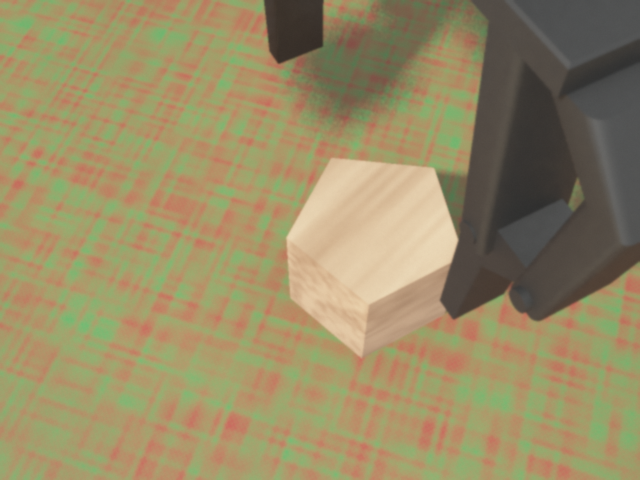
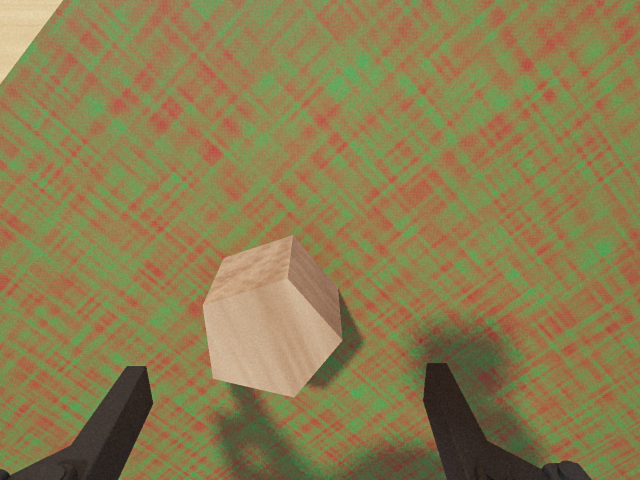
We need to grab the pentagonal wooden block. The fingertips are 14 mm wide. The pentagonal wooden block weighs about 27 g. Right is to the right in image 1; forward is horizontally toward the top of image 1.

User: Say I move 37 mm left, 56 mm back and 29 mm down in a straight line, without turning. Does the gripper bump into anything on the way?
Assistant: No.
